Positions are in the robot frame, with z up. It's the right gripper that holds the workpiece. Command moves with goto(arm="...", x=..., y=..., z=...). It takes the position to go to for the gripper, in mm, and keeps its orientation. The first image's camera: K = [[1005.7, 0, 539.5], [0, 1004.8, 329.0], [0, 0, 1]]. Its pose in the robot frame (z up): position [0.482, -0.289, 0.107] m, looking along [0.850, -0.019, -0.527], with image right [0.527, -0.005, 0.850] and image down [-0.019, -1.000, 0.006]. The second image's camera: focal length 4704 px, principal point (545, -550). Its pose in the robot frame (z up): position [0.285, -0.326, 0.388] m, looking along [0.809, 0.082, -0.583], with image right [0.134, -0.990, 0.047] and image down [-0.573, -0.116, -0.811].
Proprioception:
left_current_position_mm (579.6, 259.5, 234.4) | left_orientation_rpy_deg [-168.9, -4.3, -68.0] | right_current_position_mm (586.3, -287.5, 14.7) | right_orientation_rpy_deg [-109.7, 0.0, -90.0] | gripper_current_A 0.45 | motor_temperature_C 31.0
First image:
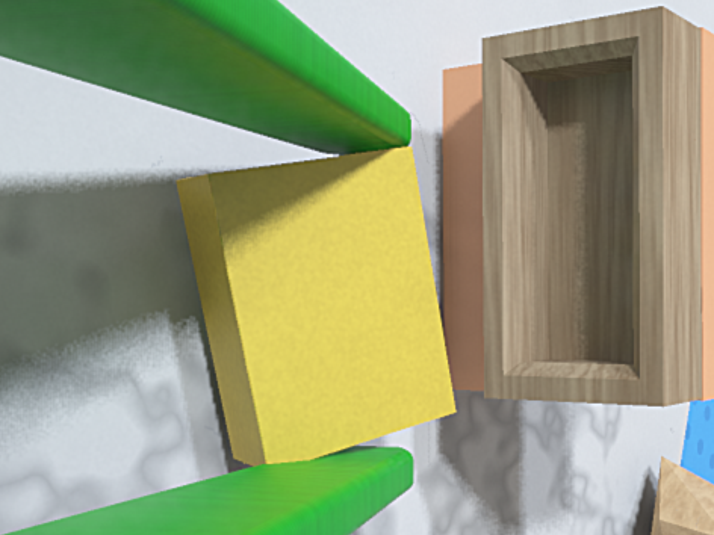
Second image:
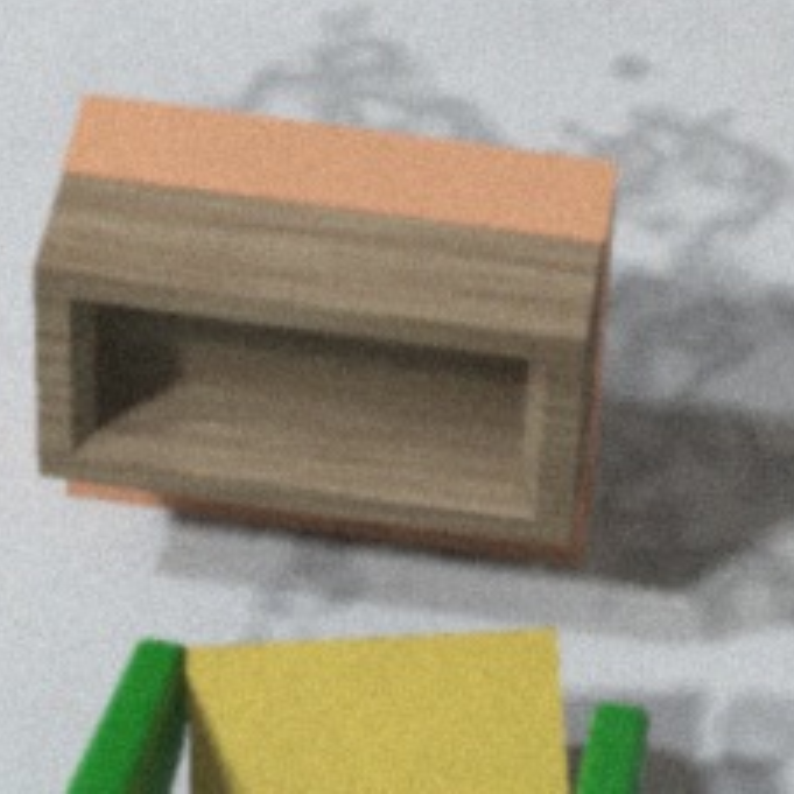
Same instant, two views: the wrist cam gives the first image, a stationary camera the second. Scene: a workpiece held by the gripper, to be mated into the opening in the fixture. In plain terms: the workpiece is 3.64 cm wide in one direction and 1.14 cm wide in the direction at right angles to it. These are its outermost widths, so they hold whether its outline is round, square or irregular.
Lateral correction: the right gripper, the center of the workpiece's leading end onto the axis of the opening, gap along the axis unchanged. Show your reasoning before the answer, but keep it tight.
Now at (586.3, -287.5, 14.7)
Move by (0.0, 10.1, 14.7)
x: 586.3 + 0.0 = 586.3
y: -287.5 + 10.1 = -277.4
z: 14.7 + 14.7 = 29.4
=> goto(arm="right", x=586.3, y=-277.4, z=29.4)
